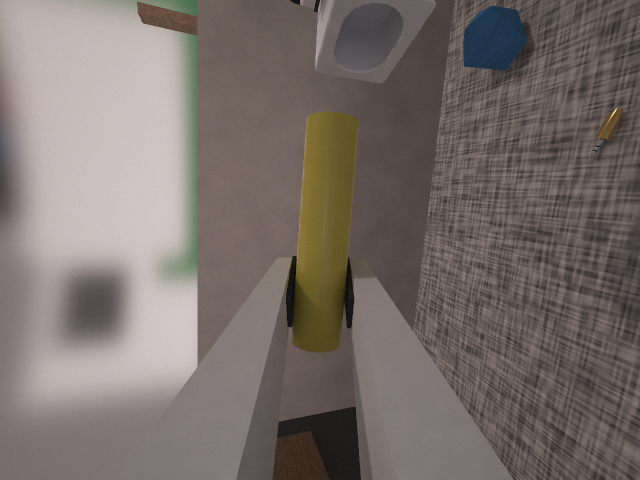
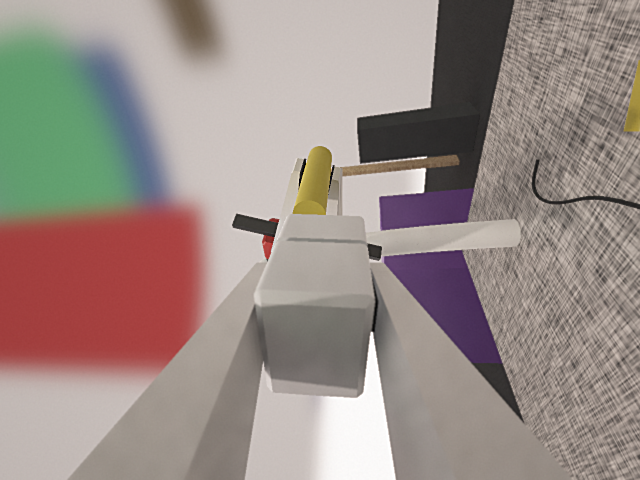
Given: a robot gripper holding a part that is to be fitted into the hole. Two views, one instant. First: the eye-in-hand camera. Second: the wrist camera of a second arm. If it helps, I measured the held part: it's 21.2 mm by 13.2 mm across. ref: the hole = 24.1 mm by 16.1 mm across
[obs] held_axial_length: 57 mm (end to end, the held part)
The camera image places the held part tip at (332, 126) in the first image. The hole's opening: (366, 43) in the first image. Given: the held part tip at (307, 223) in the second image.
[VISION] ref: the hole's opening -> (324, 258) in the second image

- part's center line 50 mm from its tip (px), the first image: (318, 310)
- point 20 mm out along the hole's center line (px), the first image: (363, 112)
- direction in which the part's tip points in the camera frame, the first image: [0.07, -0.99, -0.07]
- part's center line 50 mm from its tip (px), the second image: (317, 169)
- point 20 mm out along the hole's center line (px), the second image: (327, 230)
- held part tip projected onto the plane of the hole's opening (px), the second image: (299, 255)
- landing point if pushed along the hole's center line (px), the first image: (336, 39)

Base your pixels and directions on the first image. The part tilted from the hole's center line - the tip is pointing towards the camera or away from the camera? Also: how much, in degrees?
towards, 9°

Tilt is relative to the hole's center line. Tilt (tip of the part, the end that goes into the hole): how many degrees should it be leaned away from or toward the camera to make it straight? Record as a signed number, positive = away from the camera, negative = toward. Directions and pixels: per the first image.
9°

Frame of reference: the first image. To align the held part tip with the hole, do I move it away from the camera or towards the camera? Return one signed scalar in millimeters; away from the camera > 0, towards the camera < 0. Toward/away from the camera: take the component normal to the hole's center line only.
+2

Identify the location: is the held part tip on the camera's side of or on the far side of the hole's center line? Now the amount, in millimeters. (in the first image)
camera's side, 2 mm

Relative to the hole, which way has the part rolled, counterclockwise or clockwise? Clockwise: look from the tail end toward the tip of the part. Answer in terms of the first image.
counterclockwise

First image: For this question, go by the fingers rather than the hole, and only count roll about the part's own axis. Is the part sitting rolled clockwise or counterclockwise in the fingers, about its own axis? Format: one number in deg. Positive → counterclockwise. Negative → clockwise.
+1

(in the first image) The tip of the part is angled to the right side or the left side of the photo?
It is angled to the right side.

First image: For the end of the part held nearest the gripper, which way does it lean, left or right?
left

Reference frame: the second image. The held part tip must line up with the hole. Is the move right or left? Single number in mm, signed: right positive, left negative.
+8
